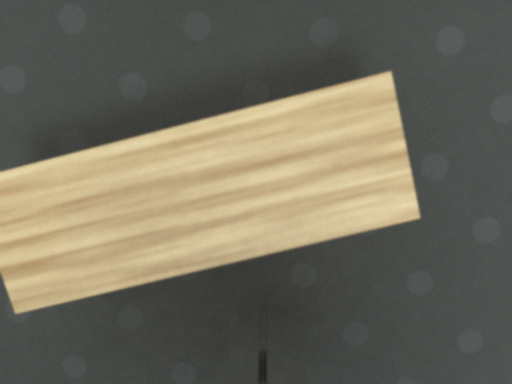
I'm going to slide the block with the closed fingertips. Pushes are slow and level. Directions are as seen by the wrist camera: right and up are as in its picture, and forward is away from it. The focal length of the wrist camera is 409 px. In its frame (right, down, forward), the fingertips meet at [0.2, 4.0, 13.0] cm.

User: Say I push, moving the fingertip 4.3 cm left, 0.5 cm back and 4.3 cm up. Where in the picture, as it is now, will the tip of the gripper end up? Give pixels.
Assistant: [124, 184]

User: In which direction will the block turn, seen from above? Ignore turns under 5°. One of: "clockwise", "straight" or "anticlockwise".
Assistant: clockwise

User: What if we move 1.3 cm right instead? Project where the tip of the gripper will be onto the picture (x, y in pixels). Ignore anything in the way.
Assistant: [305, 318]
